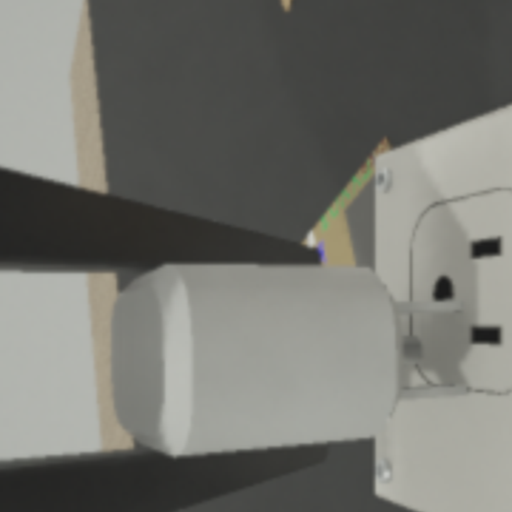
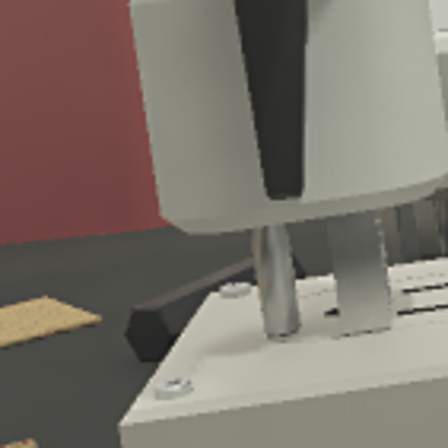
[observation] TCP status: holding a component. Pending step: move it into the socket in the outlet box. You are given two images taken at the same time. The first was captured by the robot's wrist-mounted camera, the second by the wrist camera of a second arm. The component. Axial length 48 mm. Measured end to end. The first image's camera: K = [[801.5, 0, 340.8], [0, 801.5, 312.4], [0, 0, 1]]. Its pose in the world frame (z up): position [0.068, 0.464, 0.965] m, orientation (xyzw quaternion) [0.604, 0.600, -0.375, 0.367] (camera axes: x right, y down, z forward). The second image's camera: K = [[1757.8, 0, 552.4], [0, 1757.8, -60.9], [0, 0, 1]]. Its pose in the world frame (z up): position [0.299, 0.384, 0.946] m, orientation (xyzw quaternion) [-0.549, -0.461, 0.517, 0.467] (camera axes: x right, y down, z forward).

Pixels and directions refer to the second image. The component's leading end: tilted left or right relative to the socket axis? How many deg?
0 deg
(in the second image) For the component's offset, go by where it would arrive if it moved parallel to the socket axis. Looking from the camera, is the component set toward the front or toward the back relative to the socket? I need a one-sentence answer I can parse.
It is set toward the front.
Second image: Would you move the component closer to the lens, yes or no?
No
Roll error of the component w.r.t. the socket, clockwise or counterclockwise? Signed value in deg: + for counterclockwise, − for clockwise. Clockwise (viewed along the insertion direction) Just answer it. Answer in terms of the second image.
3
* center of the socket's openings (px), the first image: [465, 292]
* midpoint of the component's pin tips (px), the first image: [436, 348]
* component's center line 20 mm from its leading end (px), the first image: [323, 353]
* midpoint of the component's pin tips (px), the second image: [329, 325]
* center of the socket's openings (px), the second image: [389, 304]
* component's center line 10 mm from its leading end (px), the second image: [317, 250]
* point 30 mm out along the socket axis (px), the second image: [358, 83]
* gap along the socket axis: 0.3 mm
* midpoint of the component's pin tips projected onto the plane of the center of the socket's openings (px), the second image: [329, 327]
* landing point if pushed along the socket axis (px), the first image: [437, 348]
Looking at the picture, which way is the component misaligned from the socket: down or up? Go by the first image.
Down
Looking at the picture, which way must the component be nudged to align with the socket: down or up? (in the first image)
Up
